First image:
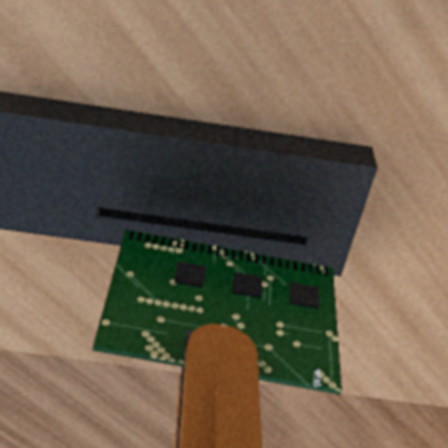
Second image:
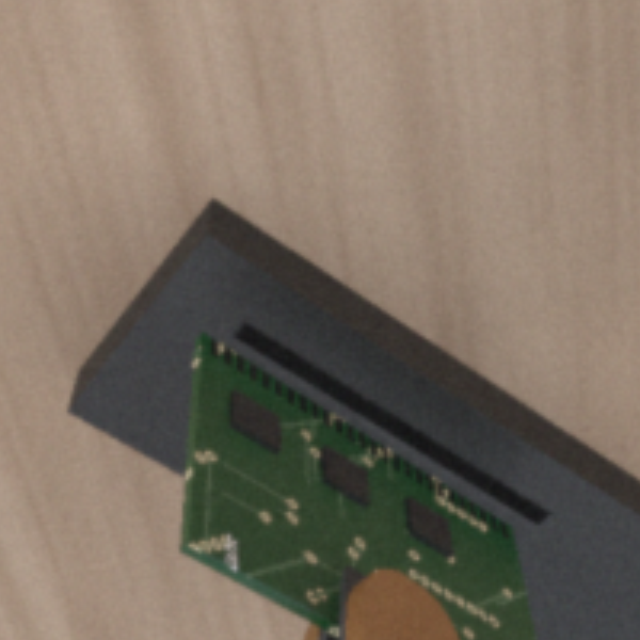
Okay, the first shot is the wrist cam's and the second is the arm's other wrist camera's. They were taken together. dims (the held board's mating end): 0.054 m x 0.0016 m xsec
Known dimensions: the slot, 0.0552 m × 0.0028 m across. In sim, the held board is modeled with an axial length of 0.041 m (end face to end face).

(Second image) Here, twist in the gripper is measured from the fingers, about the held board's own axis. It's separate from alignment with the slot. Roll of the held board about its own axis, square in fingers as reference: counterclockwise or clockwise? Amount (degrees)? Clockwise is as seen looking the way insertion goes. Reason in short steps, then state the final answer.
Across its leading end, its midline runs from (203, 338) to (504, 526)
Square in the fingers, that would run from (207, 333) to (500, 530)
So it's rolled about 2° counterclockwise
Answer: counterclockwise, 2°
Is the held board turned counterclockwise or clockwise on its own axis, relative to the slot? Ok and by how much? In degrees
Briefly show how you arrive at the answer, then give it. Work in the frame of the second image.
Across its leading end, its midline runs from (203, 338) to (504, 526)
Matched to the slot, that would run from (200, 342) to (508, 523)
So it's rolled about 2° clockwise
Answer: clockwise, 2°
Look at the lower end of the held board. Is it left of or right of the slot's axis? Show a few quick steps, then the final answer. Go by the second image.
Leading end at (363, 438), slot at (400, 433)
Gap along the axis ≈ 7.2 mm
Pushed straight in, it lands at (362, 406)
Its miss has a component of 36.6 px left
Scale that way ≈ 7.13 px/mm
Offset = 36.6 / 7.13 = 5.1 mm
Answer: left
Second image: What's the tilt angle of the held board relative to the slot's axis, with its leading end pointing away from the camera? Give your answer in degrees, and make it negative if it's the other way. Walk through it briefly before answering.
Leading end at (363, 438)
20 mm back along its center line: (372, 534)
If it were straight, that would be at (364, 535)
The difference has a component of 0.2 px toward the camera
At about 6.1 px/mm, that's 0.2 / 6.1 = 0.0 mm
Its rear end leans asin(0.0 / 20) = 0° that way
Answer: 0
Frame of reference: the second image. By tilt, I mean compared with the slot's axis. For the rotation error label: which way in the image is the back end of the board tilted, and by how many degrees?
Right, 3°
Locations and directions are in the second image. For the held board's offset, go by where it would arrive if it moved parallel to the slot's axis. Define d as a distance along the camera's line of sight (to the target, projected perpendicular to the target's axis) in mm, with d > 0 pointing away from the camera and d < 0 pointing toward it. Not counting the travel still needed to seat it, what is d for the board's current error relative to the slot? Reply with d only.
-4.8
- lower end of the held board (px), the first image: (229, 250)
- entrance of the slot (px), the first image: (203, 228)
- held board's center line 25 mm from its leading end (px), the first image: (222, 318)
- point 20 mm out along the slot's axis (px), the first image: (199, 277)
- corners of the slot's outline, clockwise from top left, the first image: (99, 209), (308, 238), (305, 247), (98, 217)
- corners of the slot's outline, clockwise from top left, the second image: (245, 326), (551, 517), (538, 528), (233, 340)
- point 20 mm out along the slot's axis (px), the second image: (404, 525)
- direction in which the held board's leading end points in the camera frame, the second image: [-0.06, -0.62, 0.78]
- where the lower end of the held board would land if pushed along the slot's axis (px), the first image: (230, 233)
